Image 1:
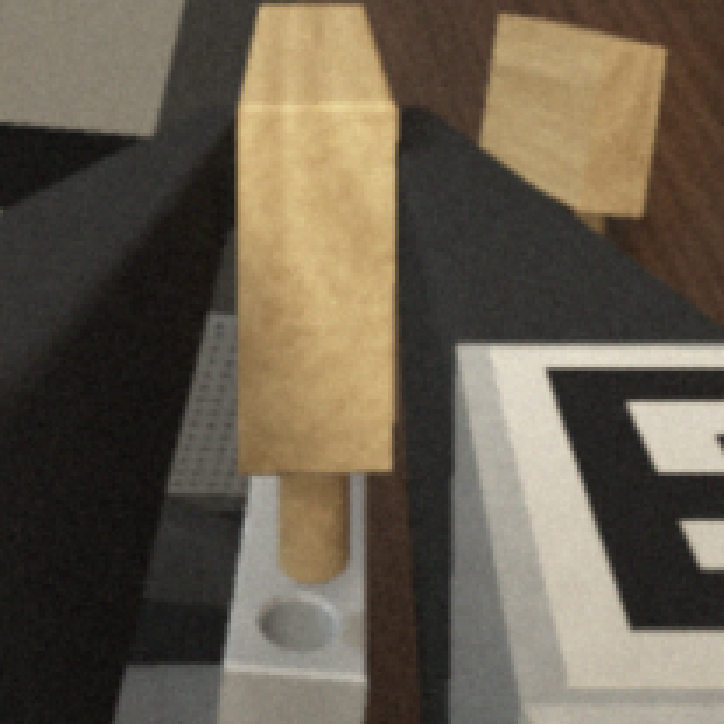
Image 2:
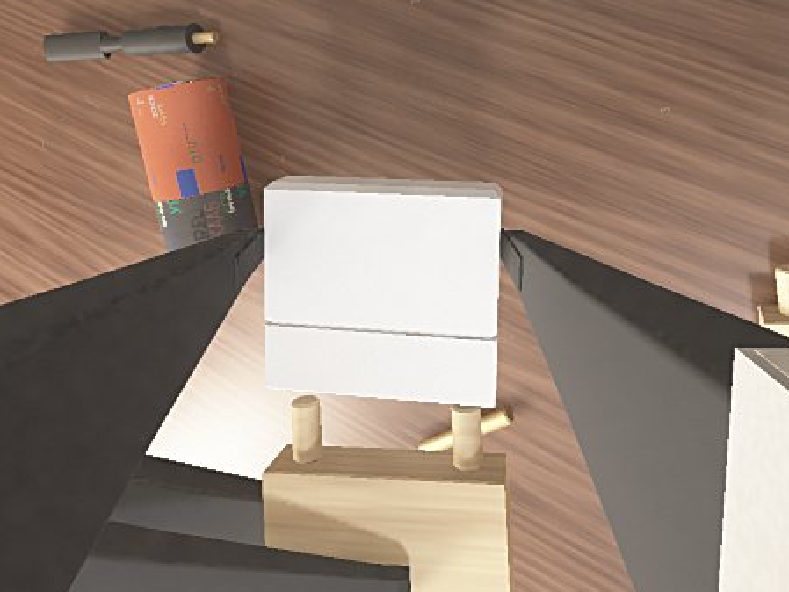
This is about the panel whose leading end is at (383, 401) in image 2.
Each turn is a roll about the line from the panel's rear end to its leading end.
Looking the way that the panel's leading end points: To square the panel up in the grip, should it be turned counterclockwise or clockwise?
Clockwise
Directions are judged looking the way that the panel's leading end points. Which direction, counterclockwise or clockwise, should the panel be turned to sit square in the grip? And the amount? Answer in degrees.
Clockwise, 3°
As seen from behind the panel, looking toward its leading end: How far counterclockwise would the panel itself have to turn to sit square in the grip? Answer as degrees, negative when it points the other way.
-3
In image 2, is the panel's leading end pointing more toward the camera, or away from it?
Toward
